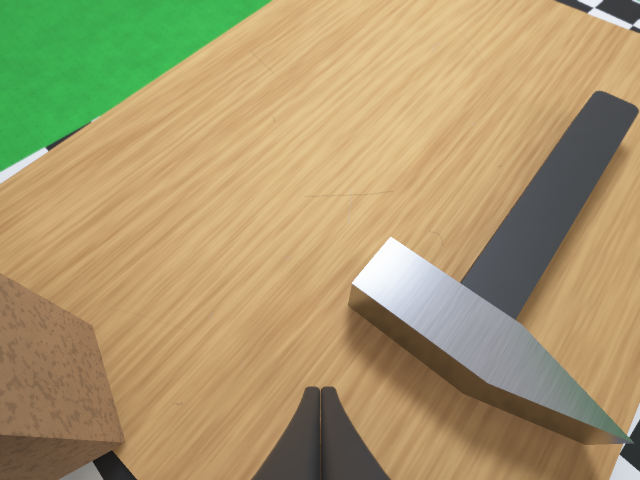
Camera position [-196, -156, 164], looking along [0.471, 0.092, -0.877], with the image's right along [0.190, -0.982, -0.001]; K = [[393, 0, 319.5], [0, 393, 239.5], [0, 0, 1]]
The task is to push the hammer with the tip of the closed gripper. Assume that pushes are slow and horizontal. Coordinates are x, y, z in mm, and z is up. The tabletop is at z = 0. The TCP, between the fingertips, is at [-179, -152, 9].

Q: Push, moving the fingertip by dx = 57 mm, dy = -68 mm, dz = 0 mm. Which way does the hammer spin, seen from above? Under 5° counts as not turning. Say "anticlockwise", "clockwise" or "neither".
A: clockwise
